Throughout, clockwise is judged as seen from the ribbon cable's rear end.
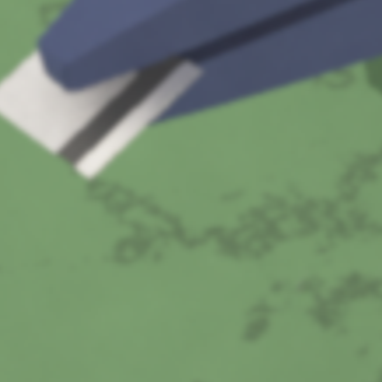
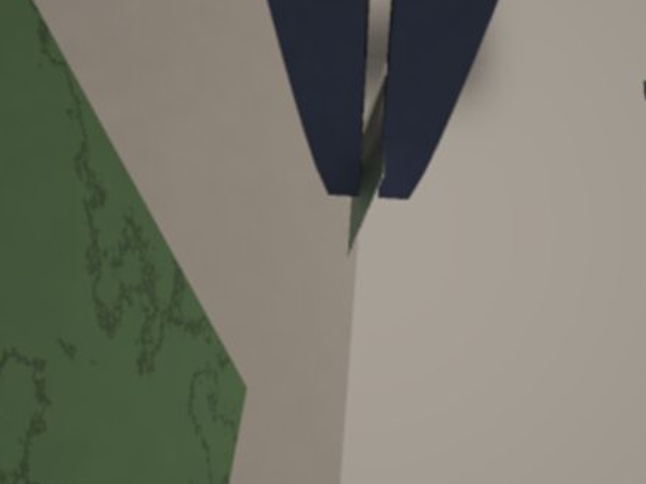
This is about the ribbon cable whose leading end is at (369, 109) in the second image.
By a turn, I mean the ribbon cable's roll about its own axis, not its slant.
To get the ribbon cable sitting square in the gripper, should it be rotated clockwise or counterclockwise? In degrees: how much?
13° counterclockwise

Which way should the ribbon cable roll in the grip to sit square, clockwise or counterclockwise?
Counterclockwise
